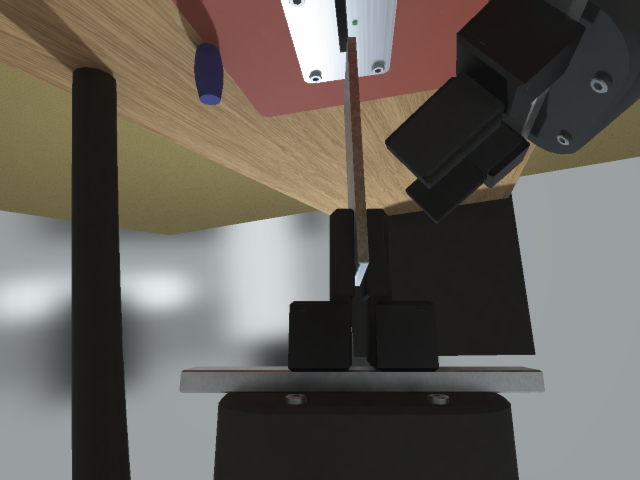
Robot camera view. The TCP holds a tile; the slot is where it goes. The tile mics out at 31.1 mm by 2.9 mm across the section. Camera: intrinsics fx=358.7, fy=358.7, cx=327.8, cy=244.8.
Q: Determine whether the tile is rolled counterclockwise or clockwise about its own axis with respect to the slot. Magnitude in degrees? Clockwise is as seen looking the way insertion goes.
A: 6 degrees clockwise
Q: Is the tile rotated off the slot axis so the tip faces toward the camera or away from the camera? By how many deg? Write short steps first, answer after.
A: If it were straight, the tile would be seen about 58° from end-on
It's seen about 47° from end-on
Its rear end leans 58 - 47 = 11° toward the camera, so its tip points away from the camera
So: 11 degrees away
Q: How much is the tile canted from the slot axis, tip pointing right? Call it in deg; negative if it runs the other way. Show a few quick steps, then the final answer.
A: Tip at (349, 72)
50 mm back along its center line: (355, 195)
If it were straight, that would be at (361, 204)
The difference has a component of 5.5 px left
At about 2.95 px/mm, that's 5.5 / 2.95 = 1.9 mm
Its rear end leans asin(1.9 / 50) = 2° that way, so its tip points right
So: 2
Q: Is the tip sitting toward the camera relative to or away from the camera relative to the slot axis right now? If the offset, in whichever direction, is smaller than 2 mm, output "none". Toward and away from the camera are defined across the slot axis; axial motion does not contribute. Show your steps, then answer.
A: Tip at (349, 72), slot at (342, 24)
Gap along the axis ≈ 19.2 mm
Pushed straight in, it lands at (344, 25)
Its miss has a component of 1.2 px away from the camera
Scale that way ≈ 1.92 px/mm
Offset = 1.2 / 1.92 = 0.6 mm
So: none
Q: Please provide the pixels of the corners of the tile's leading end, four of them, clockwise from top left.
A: (347, 36), (355, 36), (350, 101), (343, 101)
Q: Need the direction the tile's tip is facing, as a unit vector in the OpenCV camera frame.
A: [-0.02, -0.95, 0.30]
